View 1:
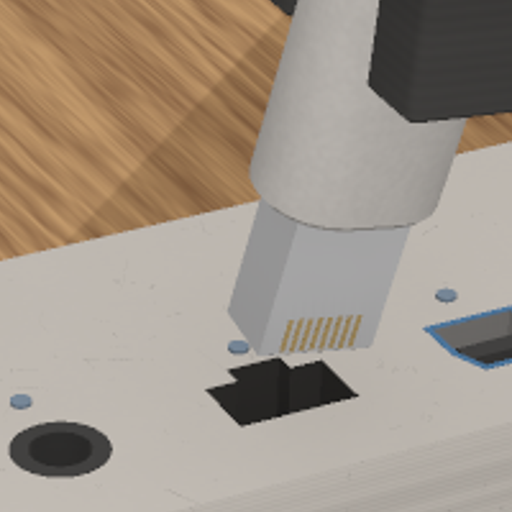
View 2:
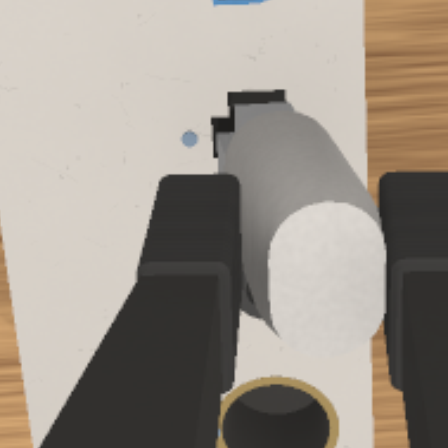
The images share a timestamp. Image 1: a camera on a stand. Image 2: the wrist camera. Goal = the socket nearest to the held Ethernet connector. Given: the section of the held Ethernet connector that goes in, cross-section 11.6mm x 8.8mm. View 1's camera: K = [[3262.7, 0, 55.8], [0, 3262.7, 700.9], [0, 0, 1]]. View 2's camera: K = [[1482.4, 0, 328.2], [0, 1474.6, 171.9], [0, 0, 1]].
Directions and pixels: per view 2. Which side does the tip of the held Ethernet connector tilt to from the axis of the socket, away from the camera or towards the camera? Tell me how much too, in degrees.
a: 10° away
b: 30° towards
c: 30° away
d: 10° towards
a

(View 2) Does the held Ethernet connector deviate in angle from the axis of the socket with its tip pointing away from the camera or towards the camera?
Away

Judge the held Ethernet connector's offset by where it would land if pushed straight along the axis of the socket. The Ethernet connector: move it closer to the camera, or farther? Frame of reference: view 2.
Farther

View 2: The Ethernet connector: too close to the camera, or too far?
Too close

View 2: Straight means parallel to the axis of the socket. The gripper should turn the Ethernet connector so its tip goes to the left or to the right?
So the tip goes to the right.

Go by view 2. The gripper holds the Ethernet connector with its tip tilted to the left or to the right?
The tip is tilted to the left.

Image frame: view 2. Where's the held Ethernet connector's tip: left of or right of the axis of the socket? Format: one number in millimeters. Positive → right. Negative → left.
1
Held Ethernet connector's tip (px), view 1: (298, 331)
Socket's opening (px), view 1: (281, 392)
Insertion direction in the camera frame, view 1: [0.01, 0.80, 0.60]
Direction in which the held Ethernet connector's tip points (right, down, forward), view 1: [-0.21, 0.74, 0.64]
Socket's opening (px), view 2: (259, 135)
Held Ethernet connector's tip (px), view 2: (263, 150)
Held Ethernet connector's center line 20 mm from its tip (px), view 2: (287, 198)
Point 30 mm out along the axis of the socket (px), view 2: (252, 253)
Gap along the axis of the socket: 7 mm
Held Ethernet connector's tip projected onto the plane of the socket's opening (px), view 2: (264, 127)
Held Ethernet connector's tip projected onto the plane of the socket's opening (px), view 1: (295, 393)

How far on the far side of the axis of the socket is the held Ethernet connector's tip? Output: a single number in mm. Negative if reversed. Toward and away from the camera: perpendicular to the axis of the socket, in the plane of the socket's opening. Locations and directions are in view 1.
0

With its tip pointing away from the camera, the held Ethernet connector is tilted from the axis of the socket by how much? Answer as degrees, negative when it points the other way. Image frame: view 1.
3
